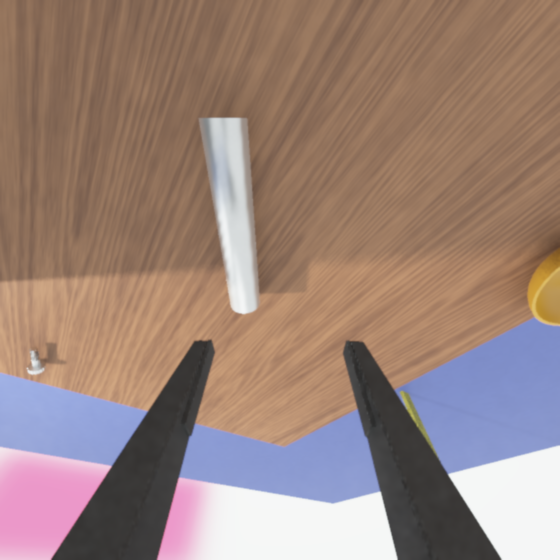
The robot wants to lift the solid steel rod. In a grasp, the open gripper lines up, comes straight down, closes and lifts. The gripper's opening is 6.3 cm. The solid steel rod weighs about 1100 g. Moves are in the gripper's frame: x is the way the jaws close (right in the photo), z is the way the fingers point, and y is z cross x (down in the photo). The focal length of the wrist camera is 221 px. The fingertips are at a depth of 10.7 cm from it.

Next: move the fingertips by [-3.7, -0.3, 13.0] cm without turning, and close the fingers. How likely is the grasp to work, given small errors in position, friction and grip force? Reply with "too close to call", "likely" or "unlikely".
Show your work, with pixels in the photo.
Open fingertips: [207, 230] and [273, 231]
Their height above the table: 0.5 cm
Way in: clear.
The fingers overlap it by 2.7 cm from their tips.
Width at the pads: 3.1 cm
Once gripped, the pads press on it head-on.
Weight: about 1100 g
Center of mass: [237, 233], 0.3 cm horizontally from the middle of where it's gripped
The pads can hold that.
Answer: likely

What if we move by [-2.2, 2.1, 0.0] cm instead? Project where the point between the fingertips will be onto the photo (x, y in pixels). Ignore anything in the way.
[238, 370]

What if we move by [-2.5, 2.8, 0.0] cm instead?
[234, 377]
